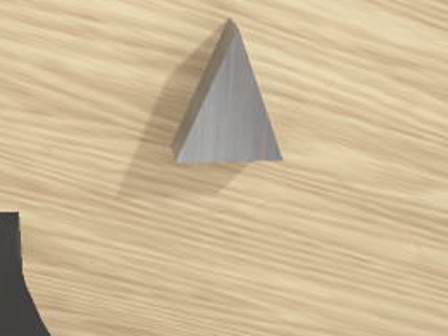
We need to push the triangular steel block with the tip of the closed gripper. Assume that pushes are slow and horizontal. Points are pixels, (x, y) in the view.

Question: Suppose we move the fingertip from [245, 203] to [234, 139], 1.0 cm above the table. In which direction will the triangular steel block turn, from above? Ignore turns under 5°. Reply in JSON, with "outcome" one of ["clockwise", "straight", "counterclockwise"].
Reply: {"outcome": "straight"}
